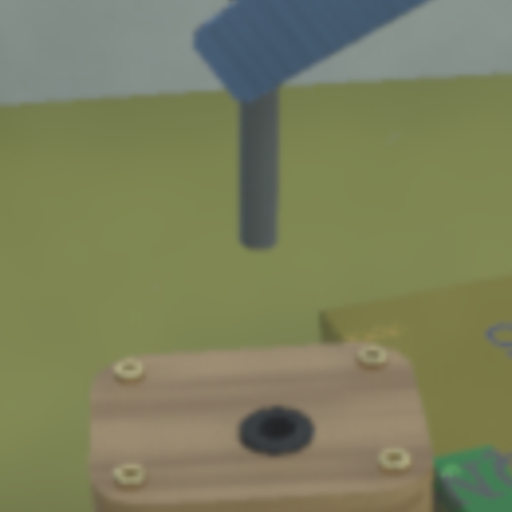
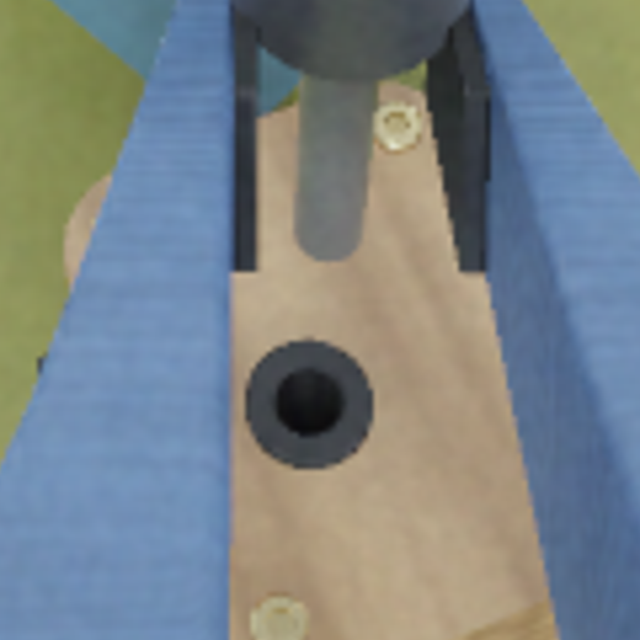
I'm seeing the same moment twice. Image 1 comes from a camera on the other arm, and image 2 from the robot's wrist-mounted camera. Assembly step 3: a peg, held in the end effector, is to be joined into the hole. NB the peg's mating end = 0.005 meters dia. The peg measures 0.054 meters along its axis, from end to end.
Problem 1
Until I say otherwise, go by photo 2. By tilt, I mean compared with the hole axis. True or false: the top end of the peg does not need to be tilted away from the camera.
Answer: False
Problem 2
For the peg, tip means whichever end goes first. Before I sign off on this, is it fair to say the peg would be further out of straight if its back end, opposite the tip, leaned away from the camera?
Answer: No
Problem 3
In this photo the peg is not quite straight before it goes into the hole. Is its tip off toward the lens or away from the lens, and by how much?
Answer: Away from the lens, 2°
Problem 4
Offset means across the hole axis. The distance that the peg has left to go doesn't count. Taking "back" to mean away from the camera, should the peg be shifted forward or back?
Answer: forward
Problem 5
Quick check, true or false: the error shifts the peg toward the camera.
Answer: False
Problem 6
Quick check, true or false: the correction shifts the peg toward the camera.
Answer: True
